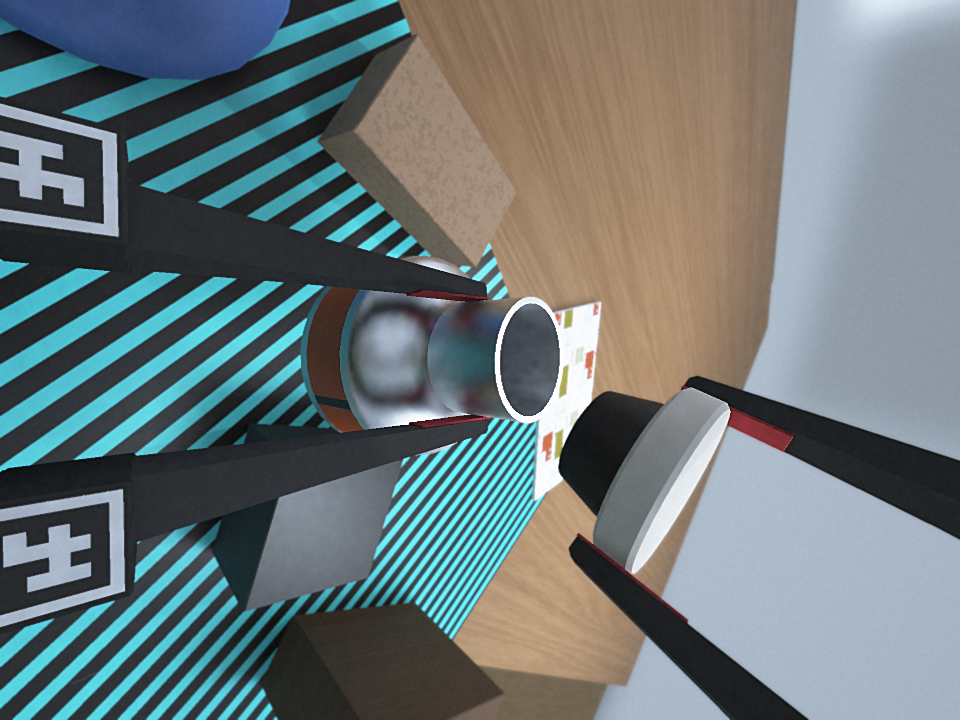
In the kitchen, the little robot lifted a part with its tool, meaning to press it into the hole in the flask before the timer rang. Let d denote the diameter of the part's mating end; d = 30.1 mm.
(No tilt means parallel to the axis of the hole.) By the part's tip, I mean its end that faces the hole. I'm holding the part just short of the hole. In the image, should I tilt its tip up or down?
Down

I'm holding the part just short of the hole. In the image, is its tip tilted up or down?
Up

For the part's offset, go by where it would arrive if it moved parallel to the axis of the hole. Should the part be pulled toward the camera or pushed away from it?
pulled

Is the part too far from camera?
Yes

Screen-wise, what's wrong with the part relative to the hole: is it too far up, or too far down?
It's too far down on the screen.

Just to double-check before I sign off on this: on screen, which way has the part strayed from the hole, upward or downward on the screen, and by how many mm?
Downward, 17.9 mm

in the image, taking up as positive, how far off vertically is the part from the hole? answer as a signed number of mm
-17.9 mm
